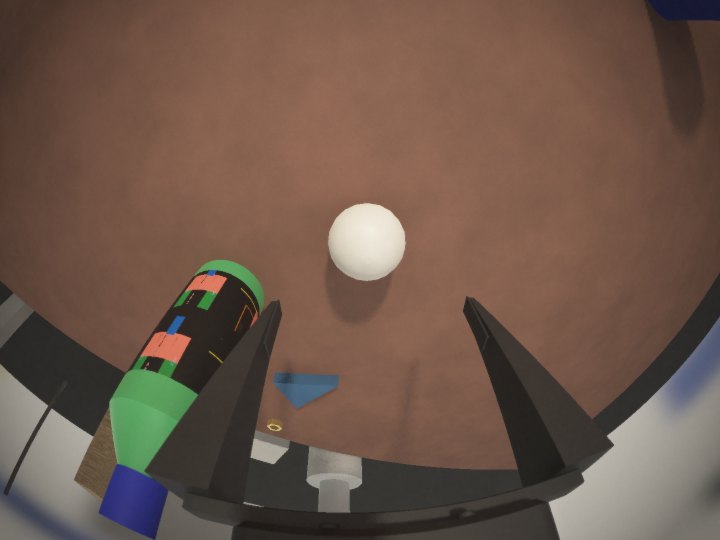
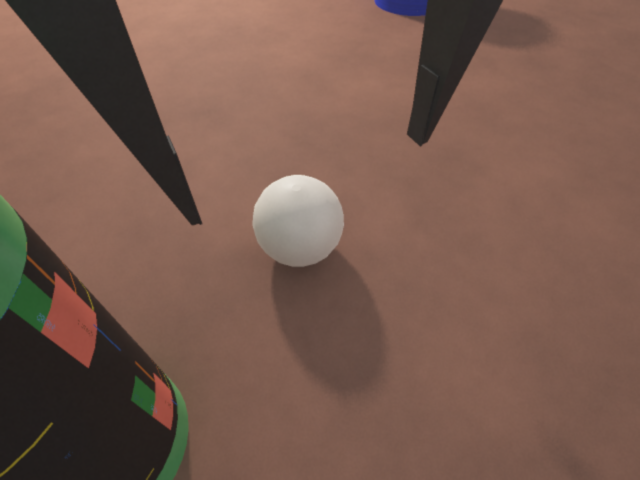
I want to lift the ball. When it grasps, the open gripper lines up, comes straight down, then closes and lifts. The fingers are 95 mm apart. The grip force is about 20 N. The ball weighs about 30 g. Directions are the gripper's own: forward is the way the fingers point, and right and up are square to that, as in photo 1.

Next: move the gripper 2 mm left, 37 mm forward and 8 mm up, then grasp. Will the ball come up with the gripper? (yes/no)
yes

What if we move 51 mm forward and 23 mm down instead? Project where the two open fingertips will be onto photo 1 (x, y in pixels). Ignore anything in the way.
(300, 288) and (436, 286)

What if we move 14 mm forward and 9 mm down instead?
(287, 304) and (453, 301)

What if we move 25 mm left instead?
(236, 306) and (418, 305)

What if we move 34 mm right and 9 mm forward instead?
(346, 296) and (511, 291)

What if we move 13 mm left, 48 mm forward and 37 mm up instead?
(268, 207) and (427, 205)

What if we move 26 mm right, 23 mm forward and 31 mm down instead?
(336, 323) and (481, 318)

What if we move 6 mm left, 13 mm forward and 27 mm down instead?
(281, 329) and (439, 326)
